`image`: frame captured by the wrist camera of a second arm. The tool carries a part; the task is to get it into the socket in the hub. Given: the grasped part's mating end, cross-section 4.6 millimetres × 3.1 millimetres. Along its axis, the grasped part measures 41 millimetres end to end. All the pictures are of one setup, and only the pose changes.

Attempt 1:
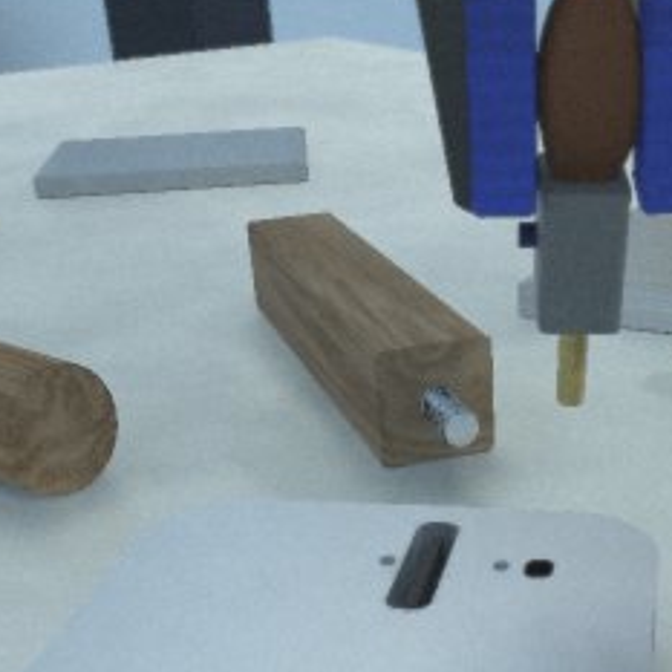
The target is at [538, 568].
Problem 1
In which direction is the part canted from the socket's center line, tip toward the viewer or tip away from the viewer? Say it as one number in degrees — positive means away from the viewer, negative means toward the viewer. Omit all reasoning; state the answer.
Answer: +6

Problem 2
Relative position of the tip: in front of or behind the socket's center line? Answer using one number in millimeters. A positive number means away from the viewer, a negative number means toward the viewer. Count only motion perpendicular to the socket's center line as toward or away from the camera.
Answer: -0.4
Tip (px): [570, 397]
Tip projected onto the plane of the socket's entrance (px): [568, 570]
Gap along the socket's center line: 22.0 mm

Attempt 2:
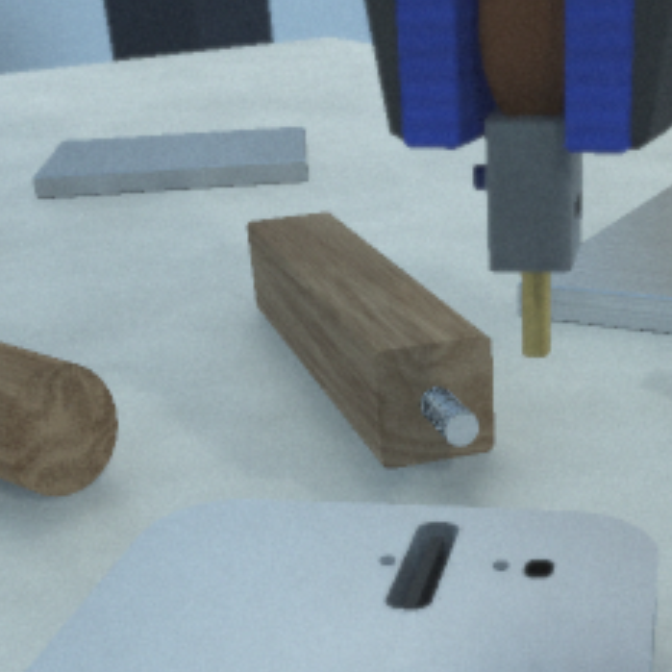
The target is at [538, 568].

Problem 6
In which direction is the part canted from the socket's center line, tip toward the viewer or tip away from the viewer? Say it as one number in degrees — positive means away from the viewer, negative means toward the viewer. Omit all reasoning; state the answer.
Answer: 0

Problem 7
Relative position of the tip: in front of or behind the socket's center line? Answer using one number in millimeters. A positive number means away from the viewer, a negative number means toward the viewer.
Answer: -0.1
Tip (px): [536, 351]
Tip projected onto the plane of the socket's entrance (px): [538, 569]
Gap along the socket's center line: 27.3 mm

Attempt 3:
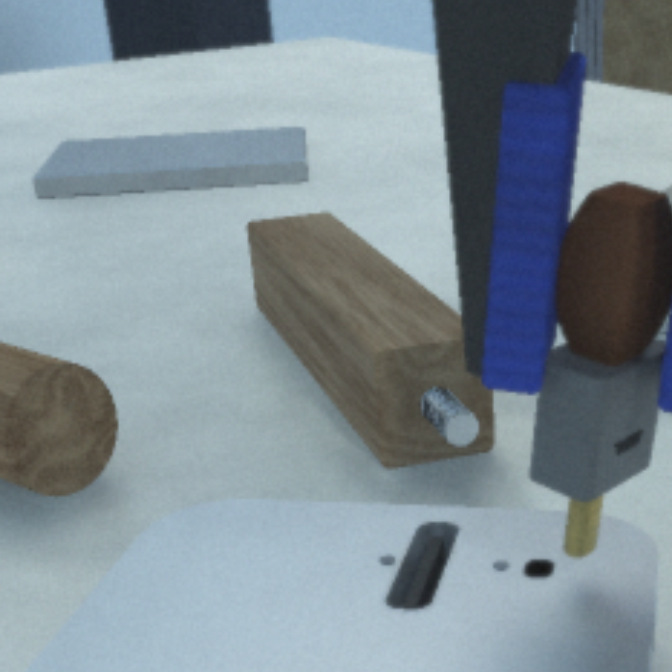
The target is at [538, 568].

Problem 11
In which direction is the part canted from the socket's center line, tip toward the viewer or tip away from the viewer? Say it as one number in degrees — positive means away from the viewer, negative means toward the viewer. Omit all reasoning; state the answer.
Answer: +4

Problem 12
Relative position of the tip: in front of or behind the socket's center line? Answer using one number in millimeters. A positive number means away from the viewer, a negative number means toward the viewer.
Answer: -2.9
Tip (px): [579, 549]
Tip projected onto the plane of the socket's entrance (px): [579, 579]
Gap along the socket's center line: 4.1 mm

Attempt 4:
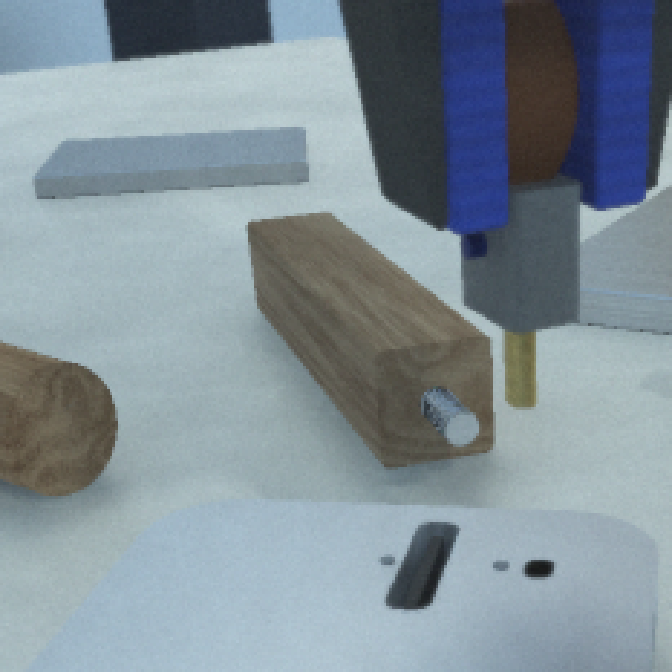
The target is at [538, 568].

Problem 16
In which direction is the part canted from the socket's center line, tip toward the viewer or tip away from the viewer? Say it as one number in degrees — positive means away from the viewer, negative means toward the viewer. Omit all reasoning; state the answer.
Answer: 0

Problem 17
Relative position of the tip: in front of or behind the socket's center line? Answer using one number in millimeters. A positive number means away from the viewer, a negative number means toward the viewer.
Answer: +2.8
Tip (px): [520, 402]
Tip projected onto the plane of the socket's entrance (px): [523, 558]
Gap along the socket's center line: 20.4 mm
